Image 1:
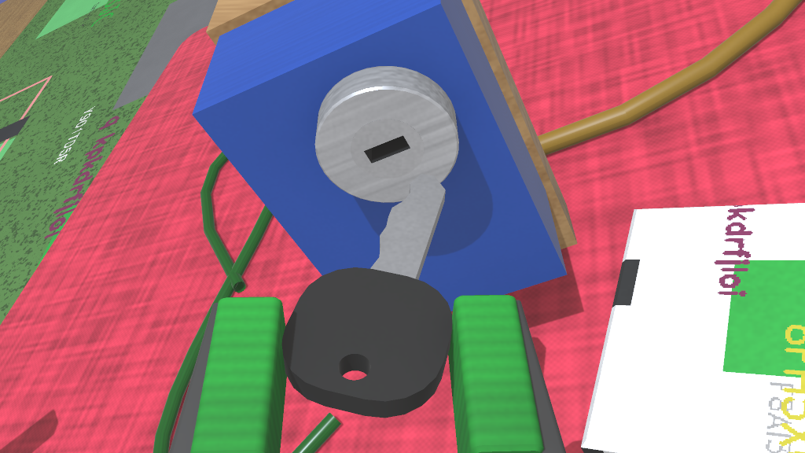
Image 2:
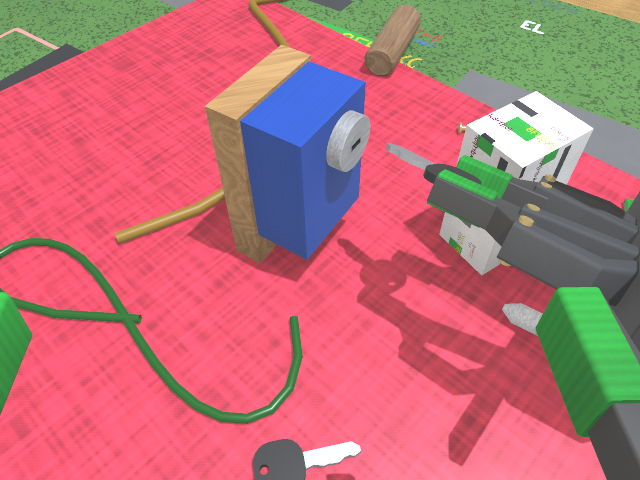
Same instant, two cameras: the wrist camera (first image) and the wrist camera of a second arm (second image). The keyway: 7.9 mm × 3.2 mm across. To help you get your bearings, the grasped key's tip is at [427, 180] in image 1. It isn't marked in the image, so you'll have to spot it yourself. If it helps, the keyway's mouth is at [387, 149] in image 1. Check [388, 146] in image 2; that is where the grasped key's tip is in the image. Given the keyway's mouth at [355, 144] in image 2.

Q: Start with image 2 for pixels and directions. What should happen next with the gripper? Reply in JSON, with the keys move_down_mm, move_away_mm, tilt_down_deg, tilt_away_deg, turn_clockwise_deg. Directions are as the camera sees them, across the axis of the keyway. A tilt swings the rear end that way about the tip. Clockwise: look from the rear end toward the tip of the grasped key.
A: {"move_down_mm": 4.5, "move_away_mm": -5.5, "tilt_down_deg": -4, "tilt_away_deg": 15, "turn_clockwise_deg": -27}
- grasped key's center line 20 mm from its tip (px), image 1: [396, 263]
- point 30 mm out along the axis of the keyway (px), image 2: [418, 170]
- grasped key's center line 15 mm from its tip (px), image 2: [414, 159]
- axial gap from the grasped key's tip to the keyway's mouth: 12.1 mm
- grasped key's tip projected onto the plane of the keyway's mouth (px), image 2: [364, 136]
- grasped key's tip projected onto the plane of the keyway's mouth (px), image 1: [424, 137]
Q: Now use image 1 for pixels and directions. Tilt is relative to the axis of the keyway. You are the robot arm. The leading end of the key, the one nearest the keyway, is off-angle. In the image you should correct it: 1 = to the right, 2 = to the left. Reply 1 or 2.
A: 2
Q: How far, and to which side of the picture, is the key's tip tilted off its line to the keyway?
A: 15° to the right
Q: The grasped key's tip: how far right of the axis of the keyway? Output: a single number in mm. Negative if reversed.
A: 6.8
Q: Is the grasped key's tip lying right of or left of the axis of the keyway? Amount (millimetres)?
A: 6.8 mm right
